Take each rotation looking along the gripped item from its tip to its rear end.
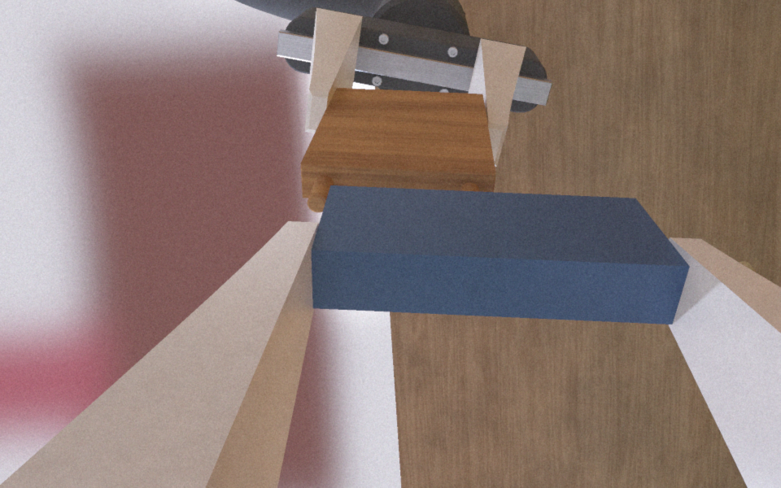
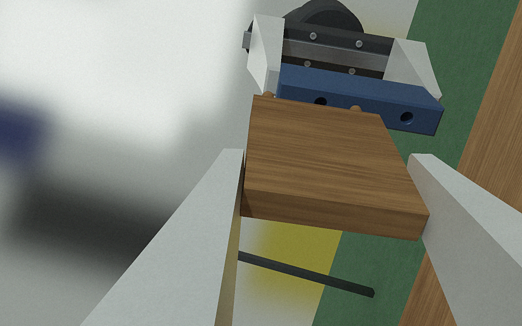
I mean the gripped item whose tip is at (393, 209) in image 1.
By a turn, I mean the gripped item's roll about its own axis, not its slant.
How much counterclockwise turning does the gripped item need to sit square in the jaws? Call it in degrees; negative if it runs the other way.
-8
